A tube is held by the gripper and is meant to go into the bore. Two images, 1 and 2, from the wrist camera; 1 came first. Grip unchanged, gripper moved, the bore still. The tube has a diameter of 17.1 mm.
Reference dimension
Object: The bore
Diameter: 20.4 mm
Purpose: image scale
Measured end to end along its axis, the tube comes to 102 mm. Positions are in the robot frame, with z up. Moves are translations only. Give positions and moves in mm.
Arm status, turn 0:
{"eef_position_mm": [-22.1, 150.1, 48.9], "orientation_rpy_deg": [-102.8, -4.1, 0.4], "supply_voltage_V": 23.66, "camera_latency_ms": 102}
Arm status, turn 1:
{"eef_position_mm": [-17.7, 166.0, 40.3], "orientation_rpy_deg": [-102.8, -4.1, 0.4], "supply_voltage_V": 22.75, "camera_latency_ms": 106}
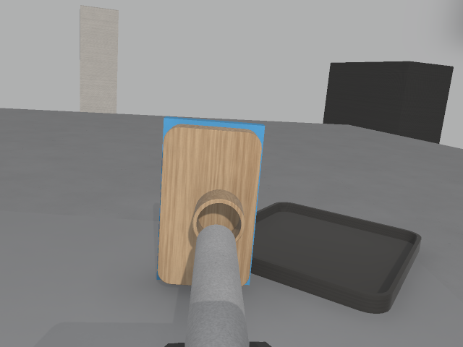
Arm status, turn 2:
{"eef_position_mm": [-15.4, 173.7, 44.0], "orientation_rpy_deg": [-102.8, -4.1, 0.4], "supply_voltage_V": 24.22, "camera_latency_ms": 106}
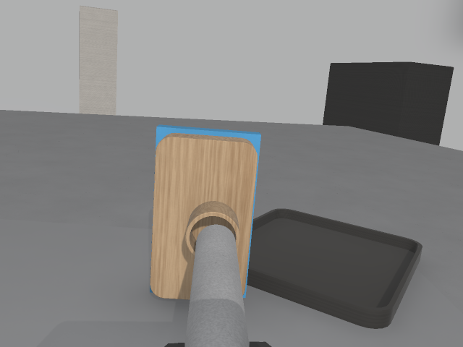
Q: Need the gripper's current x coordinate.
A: -15.4 mm
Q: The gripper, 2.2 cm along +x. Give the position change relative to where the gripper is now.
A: [22.0, 0.0, 0.0]
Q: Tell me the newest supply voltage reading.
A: 24.22 V
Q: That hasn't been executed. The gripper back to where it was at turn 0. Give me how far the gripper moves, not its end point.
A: [-6.7, -23.6, 4.9]
